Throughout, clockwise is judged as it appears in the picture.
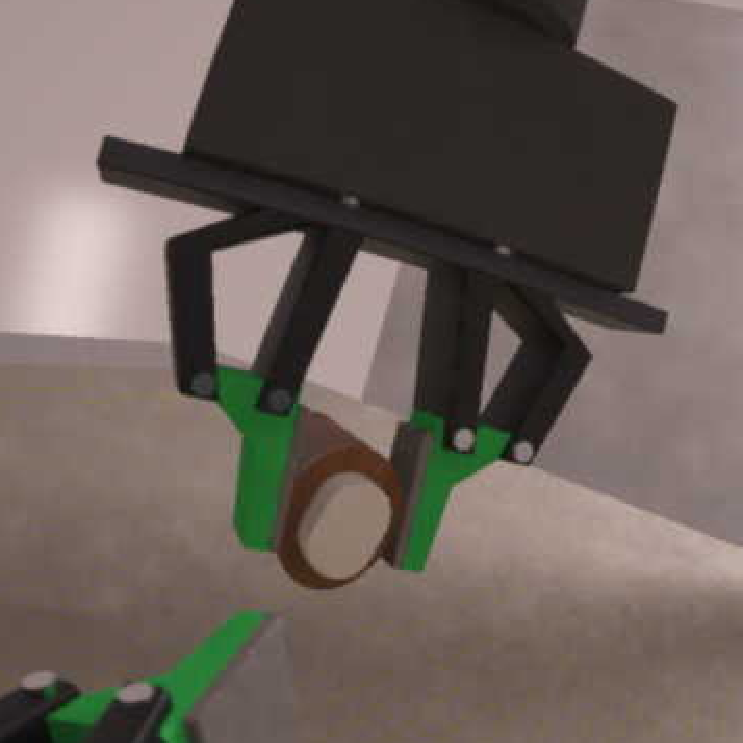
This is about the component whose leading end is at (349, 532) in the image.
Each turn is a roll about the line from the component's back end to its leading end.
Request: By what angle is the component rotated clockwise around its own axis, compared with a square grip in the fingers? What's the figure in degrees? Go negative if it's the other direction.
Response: 17
